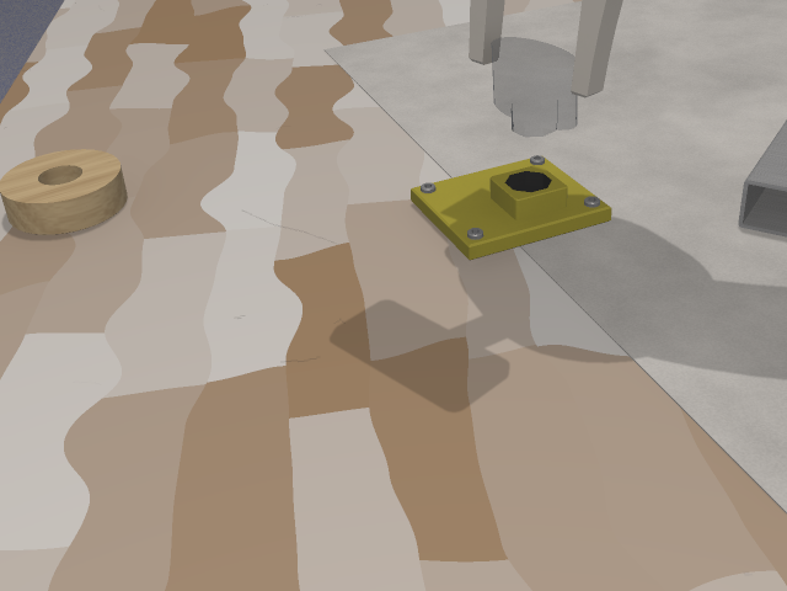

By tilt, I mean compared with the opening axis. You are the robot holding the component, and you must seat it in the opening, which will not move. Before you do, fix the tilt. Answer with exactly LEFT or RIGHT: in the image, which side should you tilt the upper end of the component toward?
RIGHT
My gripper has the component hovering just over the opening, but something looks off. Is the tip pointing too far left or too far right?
Too far right.
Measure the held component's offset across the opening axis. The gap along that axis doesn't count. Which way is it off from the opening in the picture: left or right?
Right
